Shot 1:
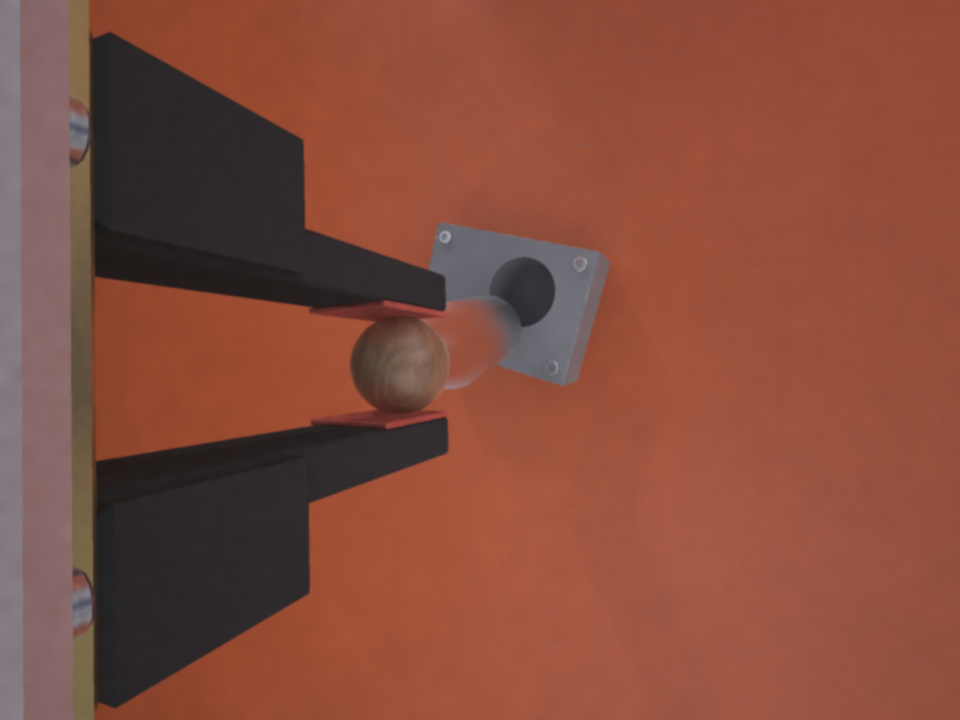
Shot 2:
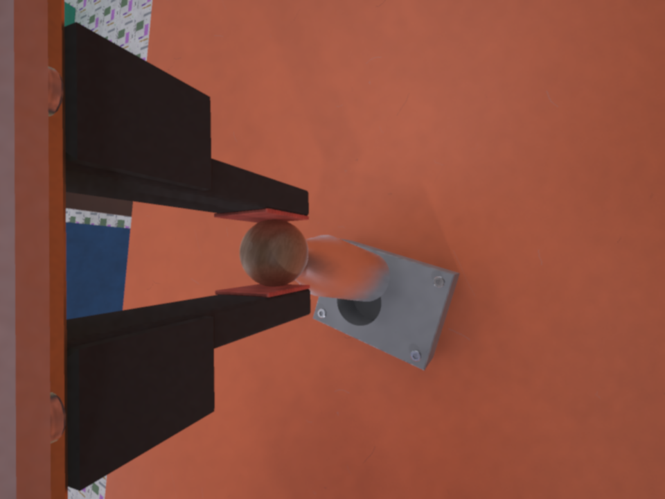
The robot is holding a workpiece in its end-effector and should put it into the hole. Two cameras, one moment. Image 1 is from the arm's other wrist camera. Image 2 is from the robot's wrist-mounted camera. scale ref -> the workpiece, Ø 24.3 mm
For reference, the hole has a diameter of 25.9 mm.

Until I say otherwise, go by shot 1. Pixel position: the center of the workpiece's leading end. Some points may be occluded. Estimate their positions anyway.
(488, 329)

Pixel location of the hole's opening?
(521, 292)

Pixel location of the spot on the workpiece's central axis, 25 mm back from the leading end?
(464, 339)

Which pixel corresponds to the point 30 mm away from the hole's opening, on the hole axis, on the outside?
(488, 282)

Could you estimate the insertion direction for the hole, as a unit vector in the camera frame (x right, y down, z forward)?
[0.42, -0.04, 0.91]

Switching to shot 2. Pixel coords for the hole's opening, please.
(358, 301)

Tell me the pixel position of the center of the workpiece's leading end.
(367, 276)

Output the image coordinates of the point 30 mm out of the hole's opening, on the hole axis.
(332, 308)

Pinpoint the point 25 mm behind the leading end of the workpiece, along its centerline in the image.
(340, 270)

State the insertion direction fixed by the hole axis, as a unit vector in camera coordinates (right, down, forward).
[0.47, 0.04, 0.88]

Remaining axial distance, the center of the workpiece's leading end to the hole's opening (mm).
10.1 mm

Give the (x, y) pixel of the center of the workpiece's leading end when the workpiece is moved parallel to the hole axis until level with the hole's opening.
(374, 276)

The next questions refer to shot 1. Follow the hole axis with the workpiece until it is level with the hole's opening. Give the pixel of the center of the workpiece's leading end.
(499, 330)

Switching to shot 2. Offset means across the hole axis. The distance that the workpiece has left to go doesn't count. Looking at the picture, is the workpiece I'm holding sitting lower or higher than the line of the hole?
higher

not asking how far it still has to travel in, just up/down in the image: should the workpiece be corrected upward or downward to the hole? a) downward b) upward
a

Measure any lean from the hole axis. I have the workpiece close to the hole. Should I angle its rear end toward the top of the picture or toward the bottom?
Bottom

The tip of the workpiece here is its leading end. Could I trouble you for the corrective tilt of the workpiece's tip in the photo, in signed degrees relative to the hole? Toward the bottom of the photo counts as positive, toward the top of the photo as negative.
-10°

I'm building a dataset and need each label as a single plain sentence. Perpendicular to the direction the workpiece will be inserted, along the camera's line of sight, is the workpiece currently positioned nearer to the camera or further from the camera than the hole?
It is positioned nearer to the camera.

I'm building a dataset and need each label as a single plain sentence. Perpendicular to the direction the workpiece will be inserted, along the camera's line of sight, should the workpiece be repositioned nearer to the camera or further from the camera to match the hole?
It should be repositioned further from the camera.

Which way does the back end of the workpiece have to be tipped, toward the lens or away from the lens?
Toward the lens

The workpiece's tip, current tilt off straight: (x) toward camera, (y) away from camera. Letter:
x

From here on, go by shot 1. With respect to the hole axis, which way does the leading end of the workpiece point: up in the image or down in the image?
Up

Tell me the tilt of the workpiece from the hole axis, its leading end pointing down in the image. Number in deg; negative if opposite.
-7

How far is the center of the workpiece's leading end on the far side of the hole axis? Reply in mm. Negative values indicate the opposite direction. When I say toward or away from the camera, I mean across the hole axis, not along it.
5.9

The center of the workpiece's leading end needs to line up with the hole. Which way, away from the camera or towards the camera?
Towards
